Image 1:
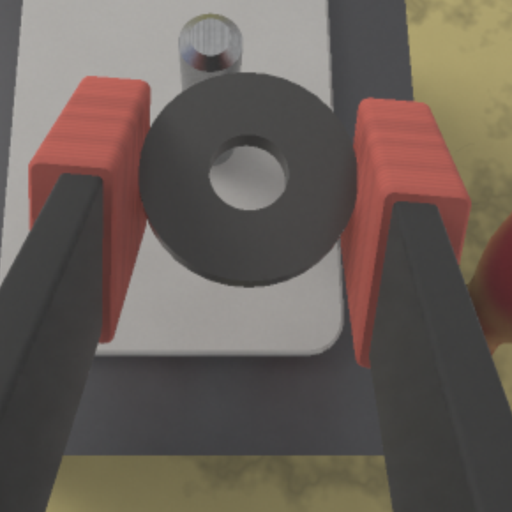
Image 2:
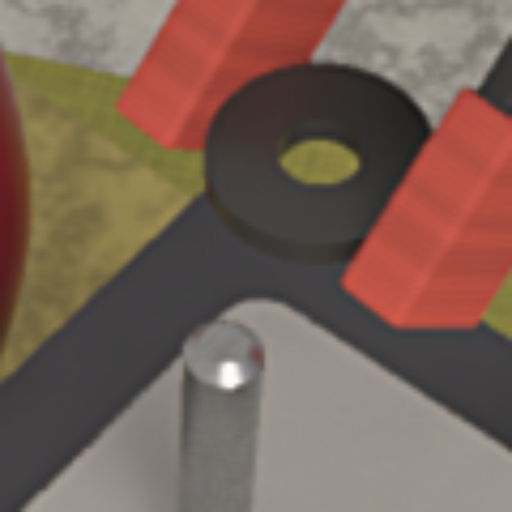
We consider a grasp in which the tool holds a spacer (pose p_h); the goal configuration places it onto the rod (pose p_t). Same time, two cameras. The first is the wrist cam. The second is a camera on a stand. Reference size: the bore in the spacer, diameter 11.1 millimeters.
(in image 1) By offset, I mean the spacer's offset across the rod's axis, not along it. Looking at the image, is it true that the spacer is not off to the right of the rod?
No

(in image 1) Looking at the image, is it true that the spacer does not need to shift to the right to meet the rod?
Yes

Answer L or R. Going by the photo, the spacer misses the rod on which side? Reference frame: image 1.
R

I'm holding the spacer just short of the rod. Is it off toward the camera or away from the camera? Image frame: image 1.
It's off toward the camera.

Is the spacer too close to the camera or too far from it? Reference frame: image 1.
Too close

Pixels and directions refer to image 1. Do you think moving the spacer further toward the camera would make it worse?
Yes
